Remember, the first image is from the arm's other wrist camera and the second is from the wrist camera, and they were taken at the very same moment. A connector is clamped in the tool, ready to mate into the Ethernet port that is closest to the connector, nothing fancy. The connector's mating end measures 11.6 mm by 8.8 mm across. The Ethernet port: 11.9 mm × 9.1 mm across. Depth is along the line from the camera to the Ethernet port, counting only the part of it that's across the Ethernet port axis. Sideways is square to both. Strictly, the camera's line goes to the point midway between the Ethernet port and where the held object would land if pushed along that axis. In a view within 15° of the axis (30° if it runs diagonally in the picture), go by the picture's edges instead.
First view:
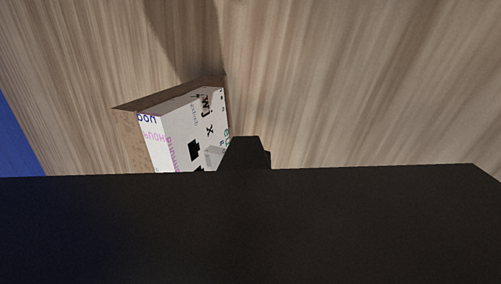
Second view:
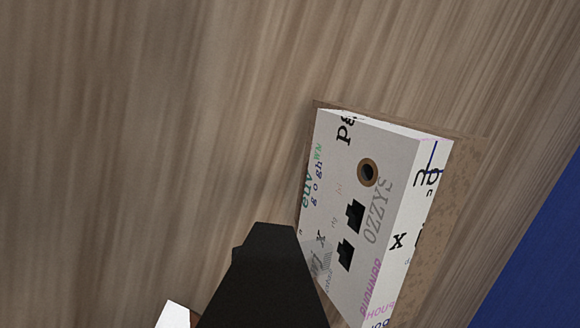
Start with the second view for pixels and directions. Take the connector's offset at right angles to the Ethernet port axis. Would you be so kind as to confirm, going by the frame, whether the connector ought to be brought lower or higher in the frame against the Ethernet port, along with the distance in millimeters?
Lower, 1.9 mm
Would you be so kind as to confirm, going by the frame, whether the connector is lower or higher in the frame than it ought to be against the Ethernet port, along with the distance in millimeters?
Higher, 1.9 mm
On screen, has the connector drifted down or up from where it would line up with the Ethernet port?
Up
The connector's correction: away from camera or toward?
Away from the camera.
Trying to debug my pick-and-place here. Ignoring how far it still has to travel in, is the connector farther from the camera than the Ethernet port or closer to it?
Closer
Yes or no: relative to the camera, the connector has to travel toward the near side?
No
